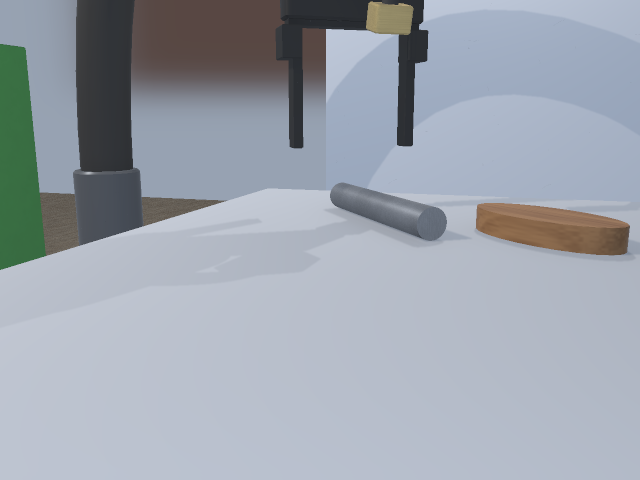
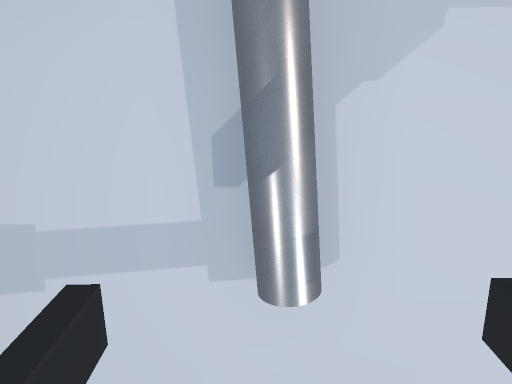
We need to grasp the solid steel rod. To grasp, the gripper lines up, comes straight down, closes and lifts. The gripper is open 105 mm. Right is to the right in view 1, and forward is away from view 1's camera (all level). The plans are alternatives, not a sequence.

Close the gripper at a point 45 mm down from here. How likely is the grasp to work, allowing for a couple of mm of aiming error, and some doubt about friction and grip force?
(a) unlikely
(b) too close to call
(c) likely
a

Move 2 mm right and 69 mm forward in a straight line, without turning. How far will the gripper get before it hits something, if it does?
All the way

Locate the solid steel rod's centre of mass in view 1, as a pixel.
(380, 207)

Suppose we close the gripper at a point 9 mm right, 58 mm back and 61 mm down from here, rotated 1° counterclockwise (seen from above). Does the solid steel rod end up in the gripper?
Yes

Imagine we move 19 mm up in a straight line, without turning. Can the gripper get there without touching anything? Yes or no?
Yes
